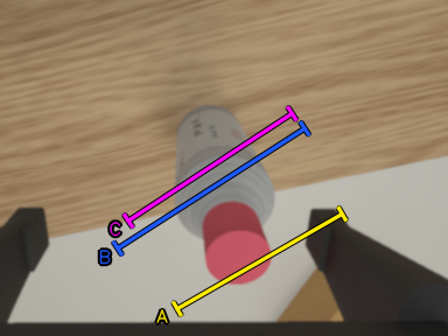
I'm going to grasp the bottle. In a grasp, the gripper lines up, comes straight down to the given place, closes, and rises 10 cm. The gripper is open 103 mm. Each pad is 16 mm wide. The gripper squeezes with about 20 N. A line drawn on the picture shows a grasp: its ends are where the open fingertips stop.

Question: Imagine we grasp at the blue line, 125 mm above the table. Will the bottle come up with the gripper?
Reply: No.
